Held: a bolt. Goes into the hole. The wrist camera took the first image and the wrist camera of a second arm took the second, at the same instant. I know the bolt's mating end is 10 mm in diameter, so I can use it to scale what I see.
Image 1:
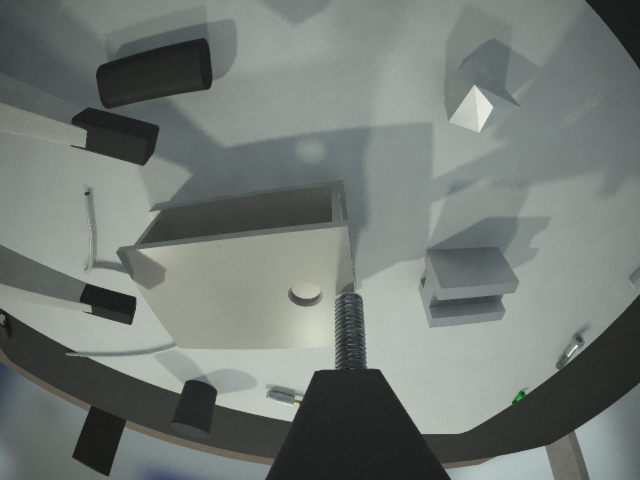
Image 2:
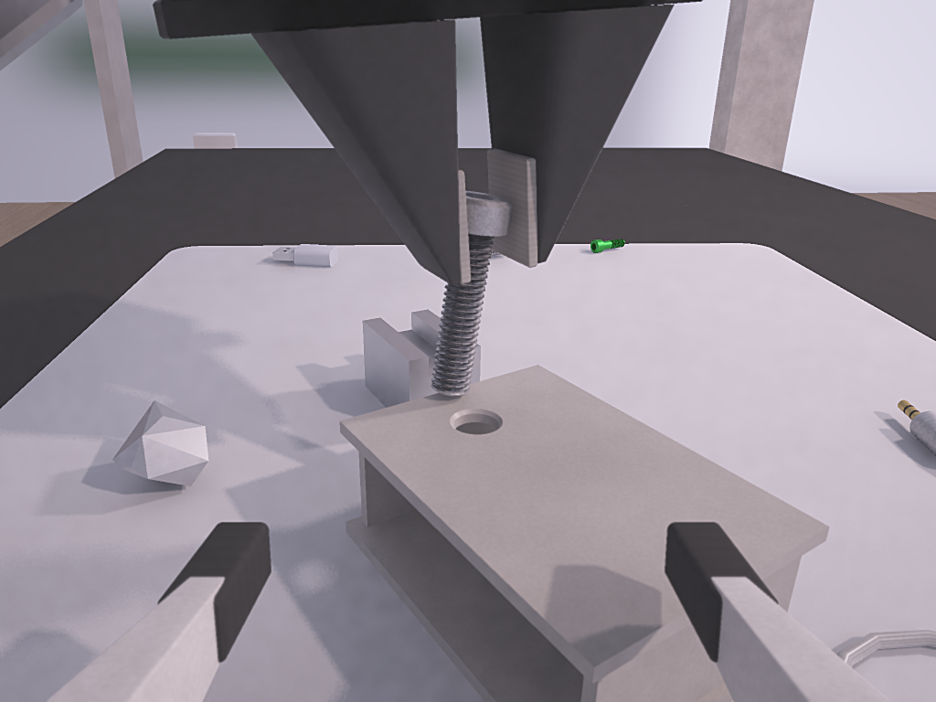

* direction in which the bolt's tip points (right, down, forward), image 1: [0.03, -0.70, 0.72]
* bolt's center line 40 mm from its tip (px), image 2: (474, 230)

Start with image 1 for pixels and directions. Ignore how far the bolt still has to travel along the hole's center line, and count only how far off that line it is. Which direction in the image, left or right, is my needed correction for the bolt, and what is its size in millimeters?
Left, 15.0 mm

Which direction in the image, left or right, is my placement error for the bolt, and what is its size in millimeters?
Right, 15.0 mm
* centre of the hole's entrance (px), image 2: (476, 421)
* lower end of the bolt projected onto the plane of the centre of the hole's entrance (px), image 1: (348, 295)
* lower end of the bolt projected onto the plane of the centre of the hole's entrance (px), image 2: (449, 394)
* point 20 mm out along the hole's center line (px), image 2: (478, 342)
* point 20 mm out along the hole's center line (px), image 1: (301, 341)

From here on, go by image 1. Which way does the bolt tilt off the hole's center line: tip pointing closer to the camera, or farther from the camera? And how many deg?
closer, 8 degrees
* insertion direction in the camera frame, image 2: [-0.02, 0.92, 0.40]
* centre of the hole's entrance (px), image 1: (305, 295)
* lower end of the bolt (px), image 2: (449, 388)
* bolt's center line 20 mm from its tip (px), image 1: (350, 351)
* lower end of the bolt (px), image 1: (348, 299)

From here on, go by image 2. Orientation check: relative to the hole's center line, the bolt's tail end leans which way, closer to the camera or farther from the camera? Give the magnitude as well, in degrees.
farther, 4 degrees

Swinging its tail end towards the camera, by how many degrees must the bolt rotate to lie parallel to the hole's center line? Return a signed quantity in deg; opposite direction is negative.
4

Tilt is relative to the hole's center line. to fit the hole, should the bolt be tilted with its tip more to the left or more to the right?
right

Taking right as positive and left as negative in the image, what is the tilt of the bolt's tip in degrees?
-8°
